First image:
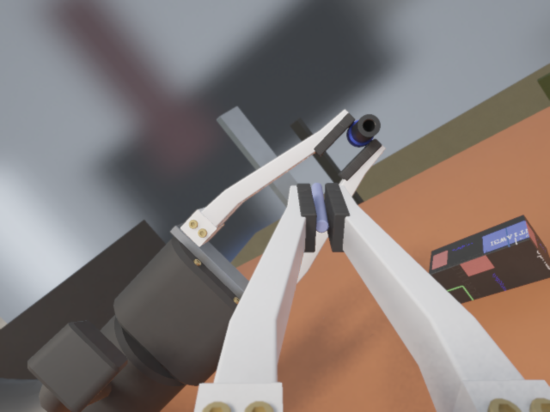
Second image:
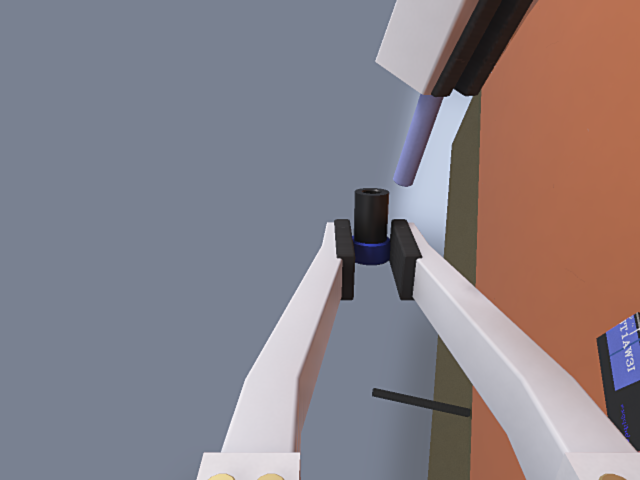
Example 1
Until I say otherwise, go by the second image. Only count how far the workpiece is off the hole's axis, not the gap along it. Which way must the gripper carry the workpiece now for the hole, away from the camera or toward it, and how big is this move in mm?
Away from the camera, 47 mm.

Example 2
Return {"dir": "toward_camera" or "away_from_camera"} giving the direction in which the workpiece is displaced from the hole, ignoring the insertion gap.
{"dir": "toward_camera"}

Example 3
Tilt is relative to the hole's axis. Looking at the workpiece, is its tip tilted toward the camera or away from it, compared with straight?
away

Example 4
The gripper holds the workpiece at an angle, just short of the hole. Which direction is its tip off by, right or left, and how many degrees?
Left, 13.2 degrees

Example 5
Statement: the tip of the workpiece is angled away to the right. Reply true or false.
false

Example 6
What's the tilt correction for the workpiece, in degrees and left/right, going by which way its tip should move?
13.2° right

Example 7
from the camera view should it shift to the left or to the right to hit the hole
to the left
